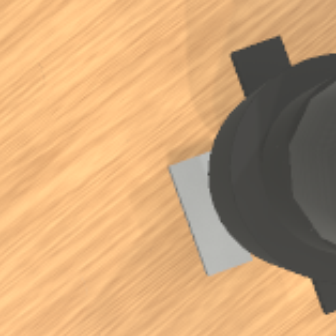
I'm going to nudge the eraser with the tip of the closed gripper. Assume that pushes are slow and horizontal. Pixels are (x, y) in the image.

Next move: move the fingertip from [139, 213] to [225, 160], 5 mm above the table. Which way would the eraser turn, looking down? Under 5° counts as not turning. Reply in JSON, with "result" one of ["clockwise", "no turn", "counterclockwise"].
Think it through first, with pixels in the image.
In the image, it goes mostly right.
The center of mass is at [209, 212].
The push's line passes above the center of mass.
Pushing right, above the center of mass, turns it clockwise.
Answer: {"result": "clockwise"}
